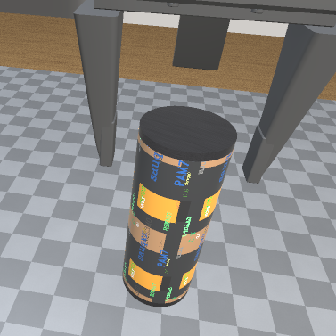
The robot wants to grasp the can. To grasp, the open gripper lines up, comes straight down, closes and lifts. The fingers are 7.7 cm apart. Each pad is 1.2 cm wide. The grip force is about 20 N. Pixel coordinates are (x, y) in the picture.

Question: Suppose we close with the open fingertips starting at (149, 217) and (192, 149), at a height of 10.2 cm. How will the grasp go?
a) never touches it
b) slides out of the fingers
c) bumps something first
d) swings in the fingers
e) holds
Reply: e
